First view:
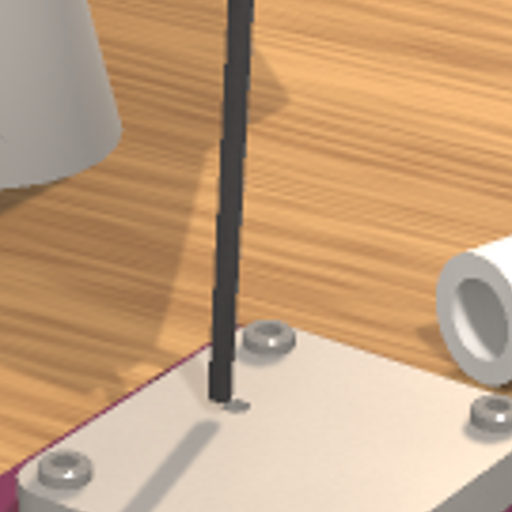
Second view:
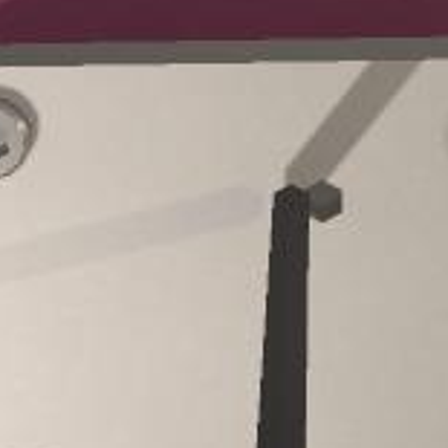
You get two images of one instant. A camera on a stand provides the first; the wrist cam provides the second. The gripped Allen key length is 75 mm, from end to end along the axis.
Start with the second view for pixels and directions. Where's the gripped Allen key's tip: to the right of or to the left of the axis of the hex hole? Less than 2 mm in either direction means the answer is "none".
left
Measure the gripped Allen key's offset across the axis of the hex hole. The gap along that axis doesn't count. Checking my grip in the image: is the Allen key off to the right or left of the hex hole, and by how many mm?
Left, 2.4 mm
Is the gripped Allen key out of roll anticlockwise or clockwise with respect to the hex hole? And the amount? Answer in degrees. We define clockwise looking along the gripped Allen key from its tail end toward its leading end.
0°
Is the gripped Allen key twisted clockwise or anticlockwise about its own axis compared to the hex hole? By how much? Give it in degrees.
0°
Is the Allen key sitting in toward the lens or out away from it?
in
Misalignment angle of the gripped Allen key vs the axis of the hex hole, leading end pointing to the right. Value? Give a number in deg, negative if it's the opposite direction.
1
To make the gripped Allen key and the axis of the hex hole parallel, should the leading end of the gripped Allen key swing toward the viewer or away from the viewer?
away
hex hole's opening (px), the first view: [236, 406]
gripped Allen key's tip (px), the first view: [219, 398]
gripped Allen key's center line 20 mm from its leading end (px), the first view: [228, 246]
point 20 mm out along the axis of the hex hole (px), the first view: [238, 252]
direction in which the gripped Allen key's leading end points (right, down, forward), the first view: [-0.06, 0.75, 0.66]
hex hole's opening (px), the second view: [322, 201]
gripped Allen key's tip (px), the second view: [291, 201]
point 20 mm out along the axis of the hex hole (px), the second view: [328, 296]
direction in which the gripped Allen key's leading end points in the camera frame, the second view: [0.03, -0.39, 0.92]
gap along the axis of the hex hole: 1.9 mm
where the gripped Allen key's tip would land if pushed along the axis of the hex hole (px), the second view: [291, 193]
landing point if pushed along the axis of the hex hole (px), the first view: [219, 412]
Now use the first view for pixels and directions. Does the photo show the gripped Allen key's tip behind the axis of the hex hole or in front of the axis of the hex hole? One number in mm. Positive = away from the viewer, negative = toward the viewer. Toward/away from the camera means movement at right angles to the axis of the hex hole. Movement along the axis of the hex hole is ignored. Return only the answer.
-1.6
